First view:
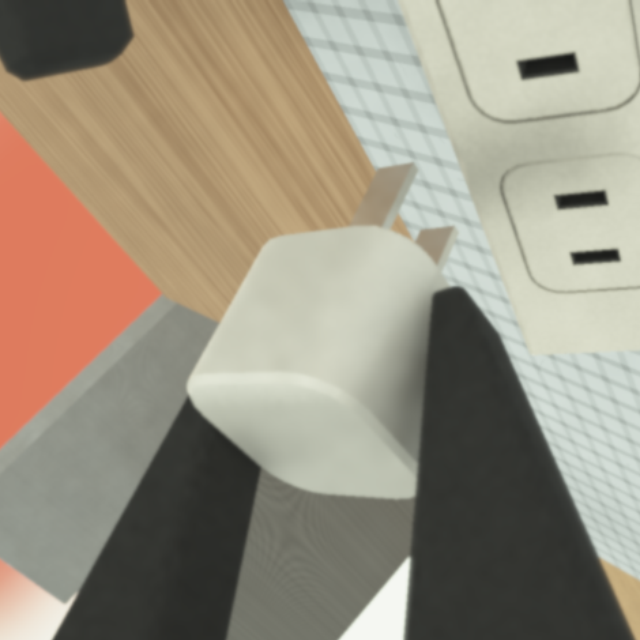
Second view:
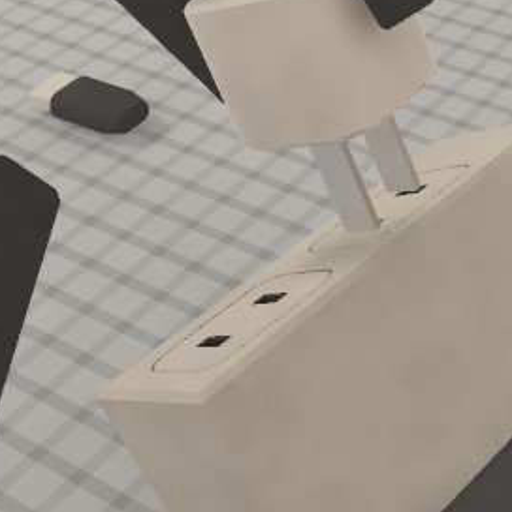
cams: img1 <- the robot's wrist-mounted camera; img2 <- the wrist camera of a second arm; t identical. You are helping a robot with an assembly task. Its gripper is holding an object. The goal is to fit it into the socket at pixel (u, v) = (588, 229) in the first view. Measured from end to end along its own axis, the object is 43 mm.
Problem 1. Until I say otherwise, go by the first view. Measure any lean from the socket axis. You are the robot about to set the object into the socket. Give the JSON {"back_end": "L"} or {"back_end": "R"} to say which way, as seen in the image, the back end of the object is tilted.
{"back_end": "L"}

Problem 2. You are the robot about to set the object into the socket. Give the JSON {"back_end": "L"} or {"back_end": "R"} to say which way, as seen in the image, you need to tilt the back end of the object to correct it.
{"back_end": "R"}

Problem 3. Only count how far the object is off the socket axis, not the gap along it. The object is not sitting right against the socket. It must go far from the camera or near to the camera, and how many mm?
Far from the camera, by 6.9 mm.

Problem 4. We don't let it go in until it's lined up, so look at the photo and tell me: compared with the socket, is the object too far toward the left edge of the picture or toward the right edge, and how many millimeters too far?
Toward the left edge, 26.0 mm

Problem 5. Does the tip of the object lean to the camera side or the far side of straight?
It leans to the camera side, by 3.4°.

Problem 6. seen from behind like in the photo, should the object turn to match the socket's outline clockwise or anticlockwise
clockwise

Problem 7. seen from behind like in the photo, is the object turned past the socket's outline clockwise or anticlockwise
anticlockwise

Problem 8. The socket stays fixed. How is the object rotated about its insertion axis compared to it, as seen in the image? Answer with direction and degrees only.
counterclockwise 11.2 degrees
